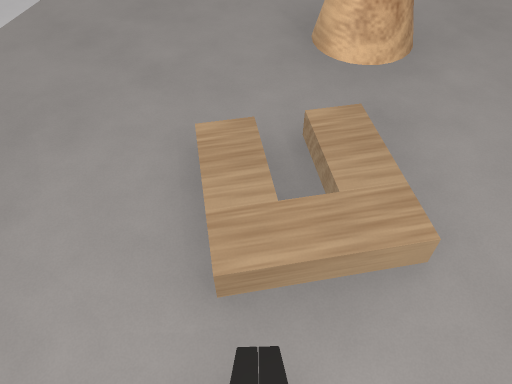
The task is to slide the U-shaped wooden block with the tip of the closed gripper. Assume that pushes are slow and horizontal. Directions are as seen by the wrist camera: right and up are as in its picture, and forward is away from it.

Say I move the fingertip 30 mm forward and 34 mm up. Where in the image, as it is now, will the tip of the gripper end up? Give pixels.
[257, 245]

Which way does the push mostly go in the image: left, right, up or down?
up

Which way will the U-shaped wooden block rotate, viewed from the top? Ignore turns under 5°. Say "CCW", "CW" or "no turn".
CW

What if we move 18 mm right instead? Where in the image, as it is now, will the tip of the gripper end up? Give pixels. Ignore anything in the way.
[317, 370]

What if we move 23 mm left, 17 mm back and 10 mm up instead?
[168, 362]
